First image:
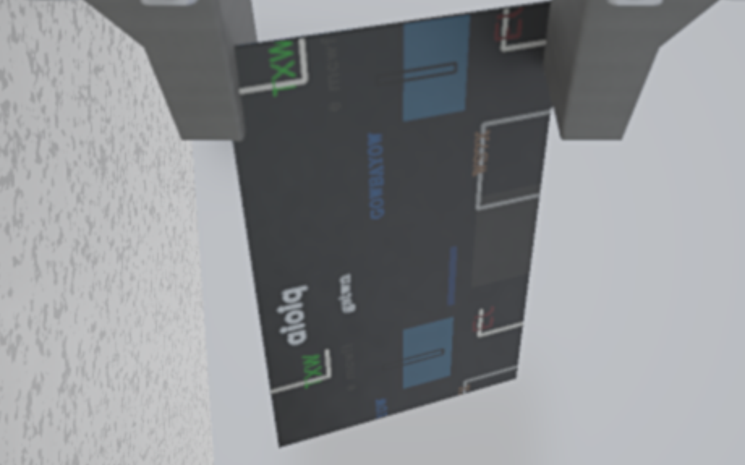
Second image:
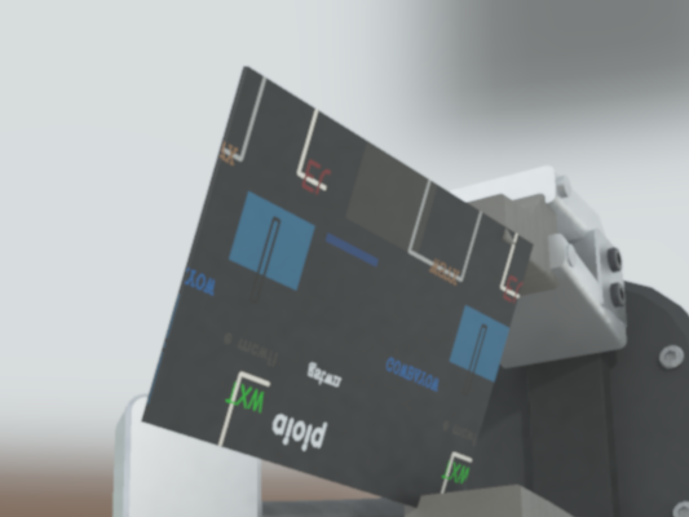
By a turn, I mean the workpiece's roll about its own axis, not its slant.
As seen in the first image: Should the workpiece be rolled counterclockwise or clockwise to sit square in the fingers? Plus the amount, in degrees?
Clockwise, 21°
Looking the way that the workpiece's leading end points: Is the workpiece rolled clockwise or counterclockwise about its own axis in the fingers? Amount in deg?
Counterclockwise, 21°
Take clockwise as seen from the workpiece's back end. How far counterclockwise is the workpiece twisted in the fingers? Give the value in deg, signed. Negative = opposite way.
21
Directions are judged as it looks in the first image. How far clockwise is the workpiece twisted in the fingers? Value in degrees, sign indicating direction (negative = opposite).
-21
